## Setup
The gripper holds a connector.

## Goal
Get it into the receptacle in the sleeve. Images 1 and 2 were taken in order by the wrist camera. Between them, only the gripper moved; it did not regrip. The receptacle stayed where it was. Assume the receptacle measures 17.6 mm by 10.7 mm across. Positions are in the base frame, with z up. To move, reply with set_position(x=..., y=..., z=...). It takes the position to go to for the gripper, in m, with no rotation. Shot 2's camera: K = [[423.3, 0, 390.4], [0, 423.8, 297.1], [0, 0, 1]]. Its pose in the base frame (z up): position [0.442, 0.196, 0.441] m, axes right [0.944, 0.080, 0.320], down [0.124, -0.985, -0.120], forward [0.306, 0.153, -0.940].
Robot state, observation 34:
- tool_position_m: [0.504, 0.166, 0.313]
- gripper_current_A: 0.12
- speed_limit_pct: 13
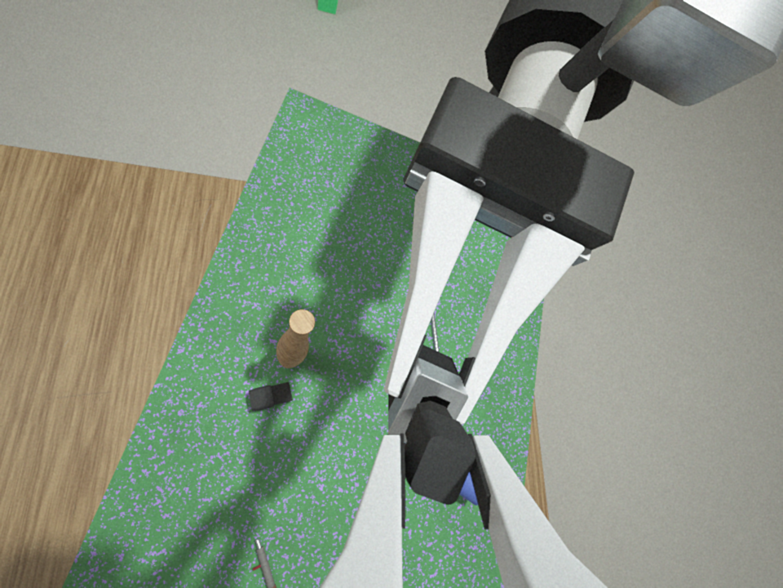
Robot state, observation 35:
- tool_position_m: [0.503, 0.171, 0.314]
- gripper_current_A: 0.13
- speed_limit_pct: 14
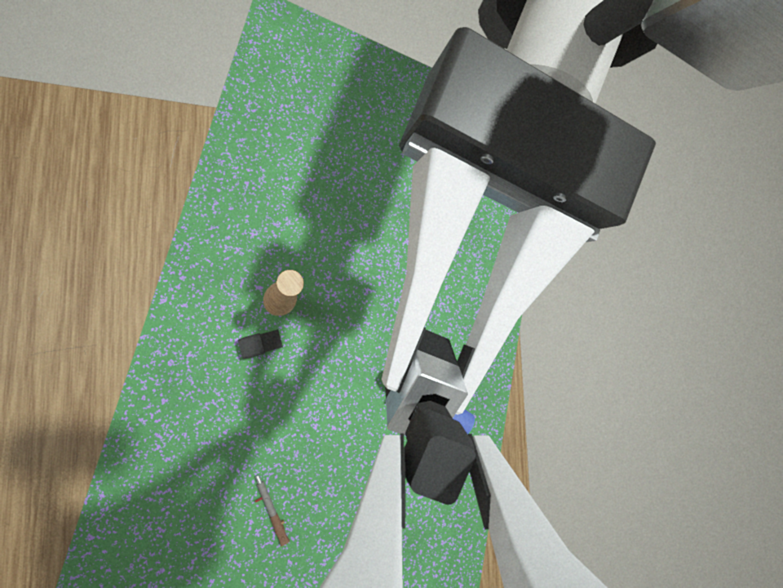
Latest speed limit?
14%

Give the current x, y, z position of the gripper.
[0.503, 0.171, 0.314]

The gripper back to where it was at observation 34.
set_position(x=0.504, y=0.166, z=0.313)

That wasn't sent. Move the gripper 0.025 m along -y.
set_position(x=0.503, y=0.146, z=0.314)
